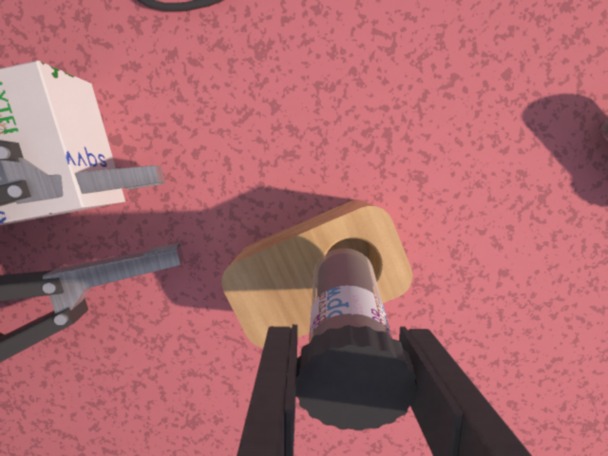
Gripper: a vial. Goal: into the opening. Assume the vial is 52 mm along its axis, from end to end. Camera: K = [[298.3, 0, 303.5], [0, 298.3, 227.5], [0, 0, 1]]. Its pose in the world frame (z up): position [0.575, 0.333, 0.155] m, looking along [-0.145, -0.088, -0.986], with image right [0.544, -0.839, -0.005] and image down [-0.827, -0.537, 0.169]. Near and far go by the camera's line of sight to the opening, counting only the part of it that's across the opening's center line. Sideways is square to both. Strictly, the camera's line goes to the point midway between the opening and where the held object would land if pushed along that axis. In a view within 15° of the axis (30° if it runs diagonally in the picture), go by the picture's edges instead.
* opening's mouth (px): (352, 266)
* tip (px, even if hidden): (343, 273)
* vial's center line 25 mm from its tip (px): (347, 315)
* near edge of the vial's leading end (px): (332, 251)
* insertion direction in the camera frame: [0.01, -0.17, 0.99]
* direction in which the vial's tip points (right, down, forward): [0.07, -0.40, 0.91]
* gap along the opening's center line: 9.5 mm
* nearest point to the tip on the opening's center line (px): (355, 273)
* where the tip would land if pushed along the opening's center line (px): (340, 266)
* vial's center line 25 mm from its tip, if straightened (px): (352, 298)
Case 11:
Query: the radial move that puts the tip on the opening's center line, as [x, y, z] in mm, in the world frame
[2.6, -4.2, 0.0]
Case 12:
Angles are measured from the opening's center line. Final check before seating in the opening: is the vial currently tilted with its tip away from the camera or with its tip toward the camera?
It is tilted with its tip 11° toward the camera.
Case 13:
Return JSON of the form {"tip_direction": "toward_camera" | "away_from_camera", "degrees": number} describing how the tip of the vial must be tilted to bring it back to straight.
{"tip_direction": "away_from_camera", "degrees": 11}
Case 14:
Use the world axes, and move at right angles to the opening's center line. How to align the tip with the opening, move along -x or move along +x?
+x
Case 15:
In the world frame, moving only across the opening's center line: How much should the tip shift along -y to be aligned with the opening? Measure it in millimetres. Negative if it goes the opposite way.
4.2
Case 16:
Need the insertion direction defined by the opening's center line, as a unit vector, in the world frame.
[0.00, 0.00, -1.00]
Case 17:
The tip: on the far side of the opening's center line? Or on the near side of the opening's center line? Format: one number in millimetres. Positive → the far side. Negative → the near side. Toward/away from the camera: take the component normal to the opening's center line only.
-2.2
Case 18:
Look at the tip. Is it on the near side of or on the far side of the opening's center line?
near side
